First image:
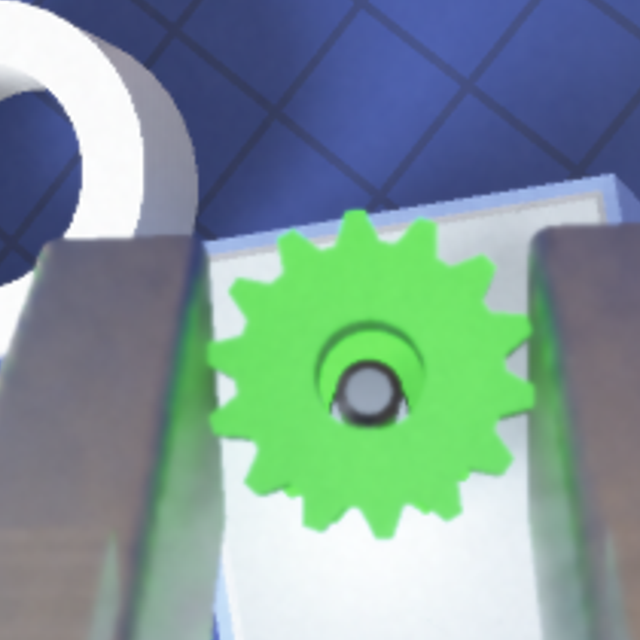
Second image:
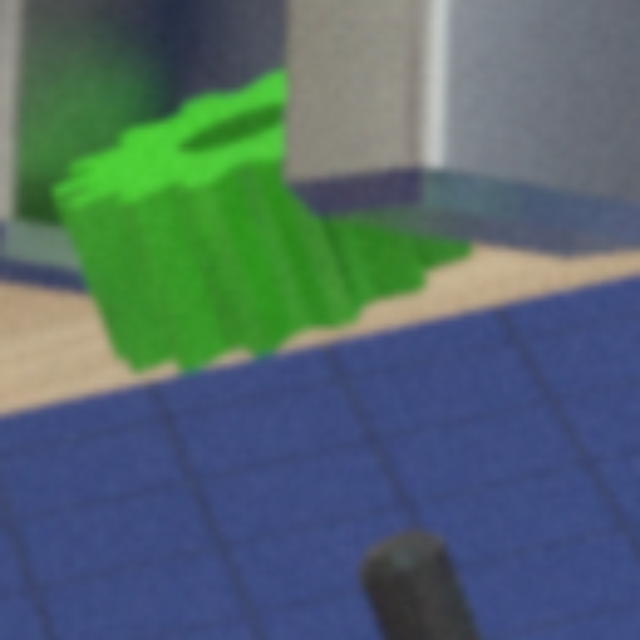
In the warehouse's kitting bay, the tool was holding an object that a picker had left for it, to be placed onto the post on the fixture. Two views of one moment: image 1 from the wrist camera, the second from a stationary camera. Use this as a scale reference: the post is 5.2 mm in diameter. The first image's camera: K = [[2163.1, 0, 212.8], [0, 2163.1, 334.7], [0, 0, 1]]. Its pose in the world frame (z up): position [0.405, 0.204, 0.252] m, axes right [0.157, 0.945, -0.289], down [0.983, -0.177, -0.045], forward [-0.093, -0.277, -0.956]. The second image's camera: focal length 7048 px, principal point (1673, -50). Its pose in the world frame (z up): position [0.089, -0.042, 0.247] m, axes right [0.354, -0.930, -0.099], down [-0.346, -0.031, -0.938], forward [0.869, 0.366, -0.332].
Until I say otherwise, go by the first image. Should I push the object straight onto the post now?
Yes. It's lined up and straight, so slide it straight on.
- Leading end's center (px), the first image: (372, 384)
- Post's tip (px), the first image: (368, 391)
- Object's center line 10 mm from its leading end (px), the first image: (369, 374)
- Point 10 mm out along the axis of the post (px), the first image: (368, 383)
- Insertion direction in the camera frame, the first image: [0.07, 0.08, 0.99]
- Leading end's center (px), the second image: (301, 294)
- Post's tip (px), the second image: (395, 542)
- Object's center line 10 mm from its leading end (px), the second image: (240, 129)
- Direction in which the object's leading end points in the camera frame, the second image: [0.29, 0.92, 0.25]
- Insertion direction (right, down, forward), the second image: [0.30, 0.92, 0.24]
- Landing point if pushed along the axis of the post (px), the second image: (395, 540)
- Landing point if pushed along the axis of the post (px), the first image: (372, 396)
